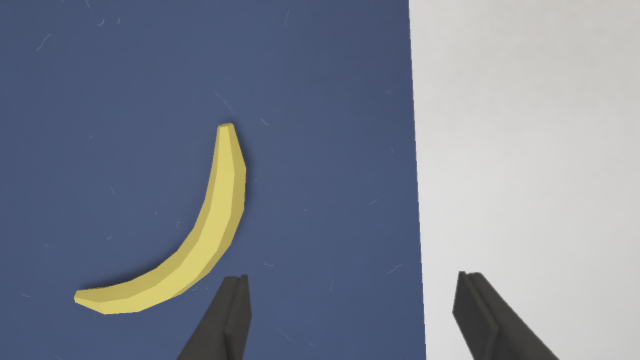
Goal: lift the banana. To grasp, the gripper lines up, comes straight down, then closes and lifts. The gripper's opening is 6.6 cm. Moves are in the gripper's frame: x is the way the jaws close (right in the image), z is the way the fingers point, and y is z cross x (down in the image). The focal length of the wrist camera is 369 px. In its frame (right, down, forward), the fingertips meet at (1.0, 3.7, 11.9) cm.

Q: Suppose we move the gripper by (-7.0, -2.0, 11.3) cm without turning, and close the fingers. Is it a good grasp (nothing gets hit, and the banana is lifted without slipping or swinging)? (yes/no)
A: no

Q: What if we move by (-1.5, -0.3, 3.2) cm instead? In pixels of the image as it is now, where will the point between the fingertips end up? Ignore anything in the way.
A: (308, 233)

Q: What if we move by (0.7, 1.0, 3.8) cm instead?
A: (360, 253)
